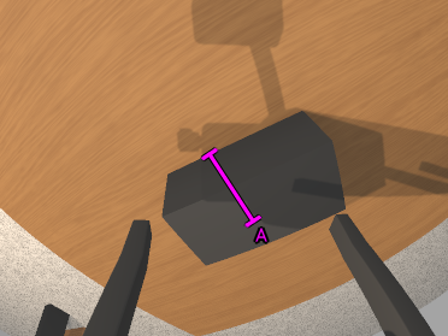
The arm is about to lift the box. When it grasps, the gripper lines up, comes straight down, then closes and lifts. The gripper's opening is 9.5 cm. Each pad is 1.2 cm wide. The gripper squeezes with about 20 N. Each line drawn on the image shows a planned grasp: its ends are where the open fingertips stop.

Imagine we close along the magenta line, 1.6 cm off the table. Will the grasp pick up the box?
Yes.
